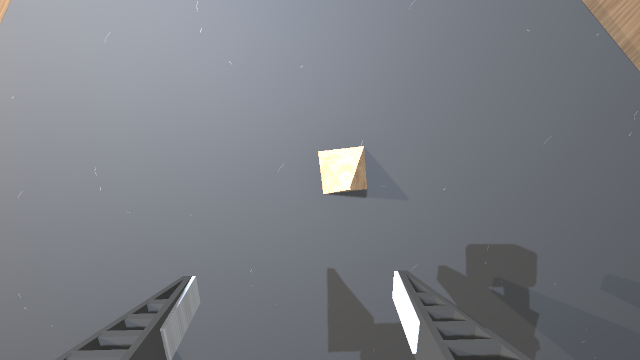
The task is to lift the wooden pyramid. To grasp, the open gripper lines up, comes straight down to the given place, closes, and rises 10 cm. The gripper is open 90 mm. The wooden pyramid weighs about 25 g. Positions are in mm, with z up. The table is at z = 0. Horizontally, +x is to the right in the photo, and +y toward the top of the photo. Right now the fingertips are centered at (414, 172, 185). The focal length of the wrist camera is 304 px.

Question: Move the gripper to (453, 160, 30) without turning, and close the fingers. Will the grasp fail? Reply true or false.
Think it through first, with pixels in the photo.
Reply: Open fingertips: (299, 193) and (392, 191)
Their height above the table: 30 mm
Way in: clear.
The fingers overlap it by 14 mm from their tips.
Width at the pads: 21 mm
Once gripped, the pads press on it about 25° from head-on.
Weight: about 25 g
Center of mass: (344, 174), 8 mm horizontally from the middle of where it's gripped
The pads can hold that.
Answer: false
